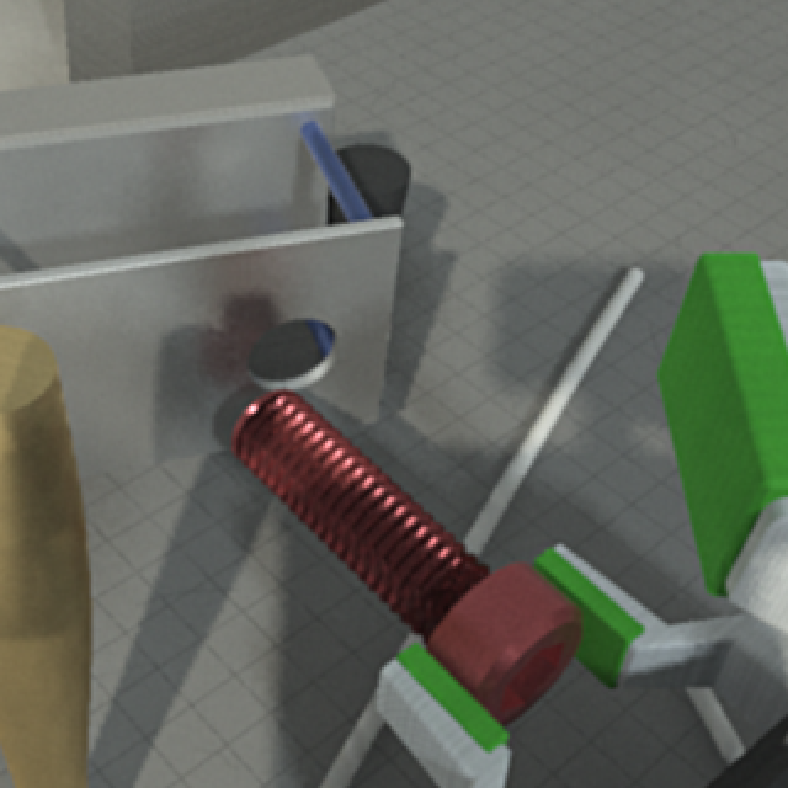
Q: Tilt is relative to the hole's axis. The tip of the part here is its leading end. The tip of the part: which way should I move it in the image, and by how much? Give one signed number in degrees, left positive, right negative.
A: -20°

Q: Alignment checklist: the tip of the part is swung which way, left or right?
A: left

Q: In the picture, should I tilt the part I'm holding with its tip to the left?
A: No

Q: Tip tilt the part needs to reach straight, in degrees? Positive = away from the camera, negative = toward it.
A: +7°

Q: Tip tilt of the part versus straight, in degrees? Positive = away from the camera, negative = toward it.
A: -7°

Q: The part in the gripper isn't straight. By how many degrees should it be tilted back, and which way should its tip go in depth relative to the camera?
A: 7°, tip away from the camera

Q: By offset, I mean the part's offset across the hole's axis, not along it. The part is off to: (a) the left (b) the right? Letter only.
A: a

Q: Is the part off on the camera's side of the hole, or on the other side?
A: the other side

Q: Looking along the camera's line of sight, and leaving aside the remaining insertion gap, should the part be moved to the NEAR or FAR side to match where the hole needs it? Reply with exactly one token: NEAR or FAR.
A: NEAR

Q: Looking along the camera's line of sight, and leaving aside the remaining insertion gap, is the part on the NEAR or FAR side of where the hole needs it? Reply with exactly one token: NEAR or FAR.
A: FAR
